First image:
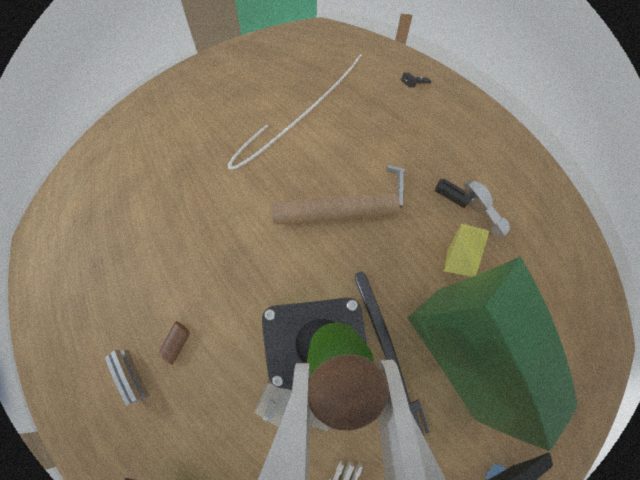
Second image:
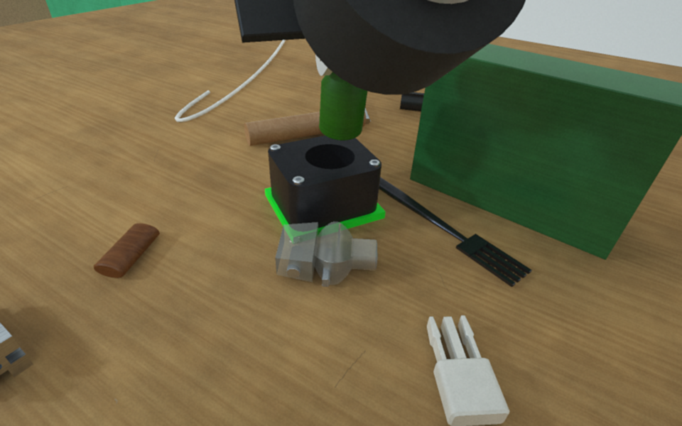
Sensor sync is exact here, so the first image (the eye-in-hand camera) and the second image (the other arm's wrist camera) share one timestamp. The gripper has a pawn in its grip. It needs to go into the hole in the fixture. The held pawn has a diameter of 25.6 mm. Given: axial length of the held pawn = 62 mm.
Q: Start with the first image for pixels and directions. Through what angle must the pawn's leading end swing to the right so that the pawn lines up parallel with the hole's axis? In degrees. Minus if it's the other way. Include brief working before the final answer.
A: Leading end at x=335, y=347
50 mm back along its center line: x=347, y=391
If it were straight, that would be at x=349, y=366
The difference has a component of 1.9 px to the left
At about 3.55 px/mm, that's 1.9 / 3.55 = 0.5 mm
Its back end leans asin(0.5 / 50) = 1° that way, so its leading end points to the right
So: -1
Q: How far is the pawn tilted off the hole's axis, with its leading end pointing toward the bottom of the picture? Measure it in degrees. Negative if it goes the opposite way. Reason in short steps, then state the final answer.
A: Leading end at x=335, y=347
50 mm back along its center line: x=347, y=391
If it were straight, that would be at x=349, y=366
The difference has a component of 26.4 px toward the bottom of the picture
At about 3.24 px/mm, that's 26.4 / 3.24 = 8.1 mm
Its back end leans asin(8.1 / 50) = 9° that way, so its leading end points toward the top of the picture
So: -9
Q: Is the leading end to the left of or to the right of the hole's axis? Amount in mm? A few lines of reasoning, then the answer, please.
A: Leading end at x=335, y=347, hole at x=322, y=344
Gap along the axis ≈ 17.8 mm
Pushed straight in, it lands at x=333, y=343
Its miss has a component of 11.2 px to the right
Scale that way ≈ 1.75 px/mm
Offset = 11.2 / 1.75 = 6.4 mm
So: 6.4 mm right
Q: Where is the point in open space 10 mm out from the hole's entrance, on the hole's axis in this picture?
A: x=322, y=346
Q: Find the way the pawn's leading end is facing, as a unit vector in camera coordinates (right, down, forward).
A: [0.00, 0.20, 0.98]
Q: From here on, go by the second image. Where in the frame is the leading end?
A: x=340, y=127
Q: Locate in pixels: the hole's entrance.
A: x=330, y=156
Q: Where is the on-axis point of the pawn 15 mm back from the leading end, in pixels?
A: x=342, y=105
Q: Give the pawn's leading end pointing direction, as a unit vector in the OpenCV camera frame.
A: [-0.07, 0.69, 0.72]
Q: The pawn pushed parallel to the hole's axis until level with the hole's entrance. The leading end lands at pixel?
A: x=339, y=154
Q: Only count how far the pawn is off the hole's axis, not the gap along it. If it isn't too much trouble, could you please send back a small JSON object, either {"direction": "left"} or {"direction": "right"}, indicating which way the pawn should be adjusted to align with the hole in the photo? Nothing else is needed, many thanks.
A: {"direction": "left"}
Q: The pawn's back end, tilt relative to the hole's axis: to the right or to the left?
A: Right
